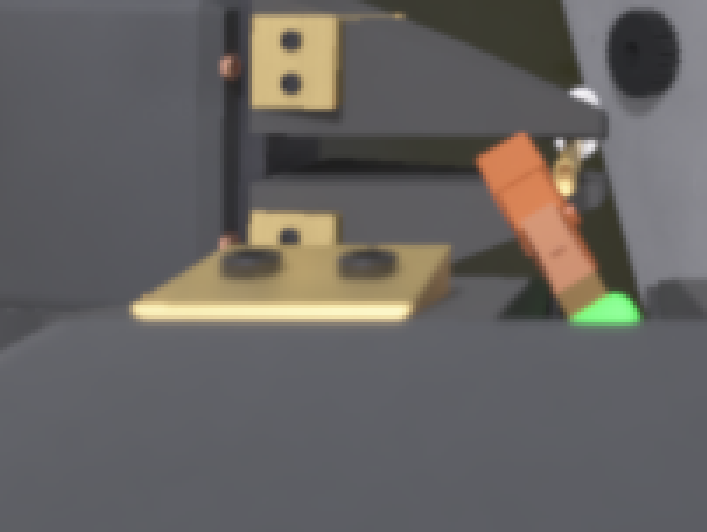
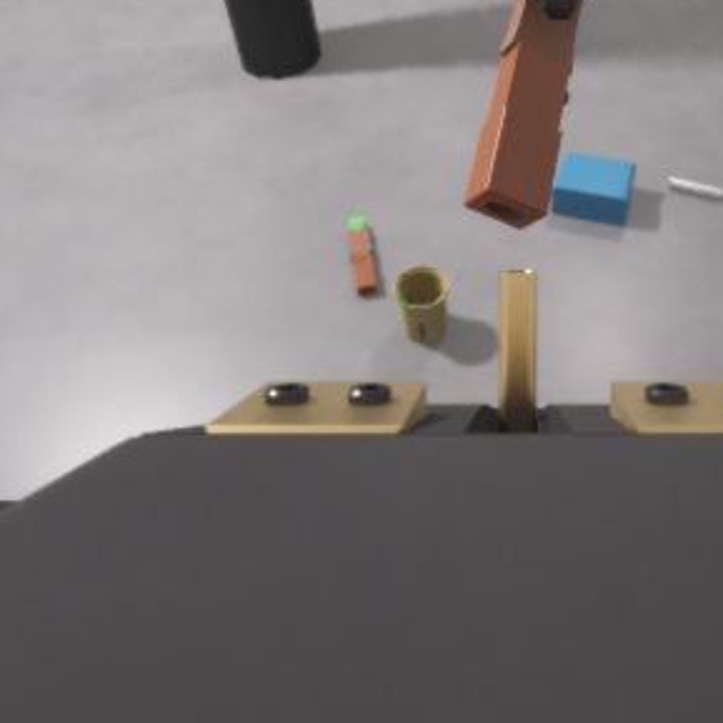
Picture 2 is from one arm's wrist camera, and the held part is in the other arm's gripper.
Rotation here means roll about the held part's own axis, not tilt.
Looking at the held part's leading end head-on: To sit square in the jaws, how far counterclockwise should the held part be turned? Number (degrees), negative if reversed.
27

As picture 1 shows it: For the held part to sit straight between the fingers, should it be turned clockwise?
Yes

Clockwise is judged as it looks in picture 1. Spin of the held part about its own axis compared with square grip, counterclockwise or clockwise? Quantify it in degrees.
Counterclockwise, 27°

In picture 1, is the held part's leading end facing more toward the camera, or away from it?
Away

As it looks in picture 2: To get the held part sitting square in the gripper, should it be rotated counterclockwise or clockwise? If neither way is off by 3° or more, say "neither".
Counterclockwise
